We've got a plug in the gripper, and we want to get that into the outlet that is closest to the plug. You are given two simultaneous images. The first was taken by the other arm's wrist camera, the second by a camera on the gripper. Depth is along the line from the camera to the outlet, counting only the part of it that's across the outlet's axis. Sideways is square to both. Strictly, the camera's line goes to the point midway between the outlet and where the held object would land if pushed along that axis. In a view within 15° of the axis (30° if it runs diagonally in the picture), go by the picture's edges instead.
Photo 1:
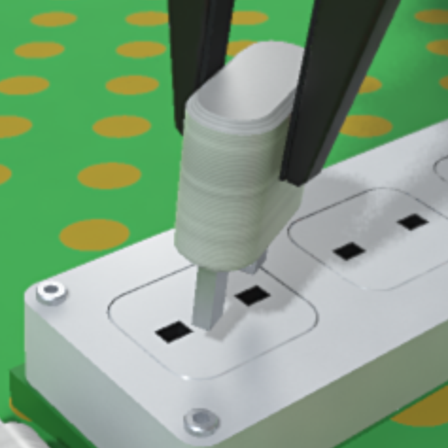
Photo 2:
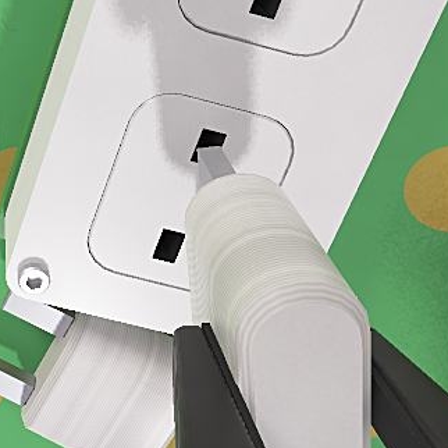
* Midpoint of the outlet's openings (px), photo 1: (214, 313)
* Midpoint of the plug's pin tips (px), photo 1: (229, 293)
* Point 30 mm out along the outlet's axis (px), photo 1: (229, 188)
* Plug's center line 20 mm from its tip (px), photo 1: (241, 209)
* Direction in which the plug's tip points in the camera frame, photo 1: [-0.09, 0.72, 0.69]
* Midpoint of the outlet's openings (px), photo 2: (188, 198)
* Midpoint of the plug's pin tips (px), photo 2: (212, 215)
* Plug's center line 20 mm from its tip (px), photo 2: (245, 282)
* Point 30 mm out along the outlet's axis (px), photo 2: (232, 296)
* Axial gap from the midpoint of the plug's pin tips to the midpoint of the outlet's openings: 7 mm
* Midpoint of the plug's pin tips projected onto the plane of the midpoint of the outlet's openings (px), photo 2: (203, 197)
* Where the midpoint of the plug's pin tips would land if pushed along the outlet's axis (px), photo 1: (226, 318)
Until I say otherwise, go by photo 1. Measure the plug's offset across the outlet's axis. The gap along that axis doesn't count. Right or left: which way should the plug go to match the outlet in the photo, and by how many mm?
Left, 3 mm
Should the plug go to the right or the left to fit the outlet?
It should go to the left.
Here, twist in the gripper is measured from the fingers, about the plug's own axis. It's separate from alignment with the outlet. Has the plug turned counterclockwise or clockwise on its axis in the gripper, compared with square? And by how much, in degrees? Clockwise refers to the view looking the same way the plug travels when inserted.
8° counterclockwise
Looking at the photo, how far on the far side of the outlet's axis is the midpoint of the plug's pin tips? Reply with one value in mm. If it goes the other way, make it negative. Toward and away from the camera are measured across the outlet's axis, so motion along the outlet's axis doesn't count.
-1
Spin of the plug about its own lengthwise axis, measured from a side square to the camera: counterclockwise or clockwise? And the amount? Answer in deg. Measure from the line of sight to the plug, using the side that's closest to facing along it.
20° clockwise
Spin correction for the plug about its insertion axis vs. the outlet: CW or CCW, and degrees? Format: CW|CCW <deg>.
CW 24
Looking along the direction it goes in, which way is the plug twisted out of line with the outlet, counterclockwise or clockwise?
It's twisted 24° counterclockwise out of line.
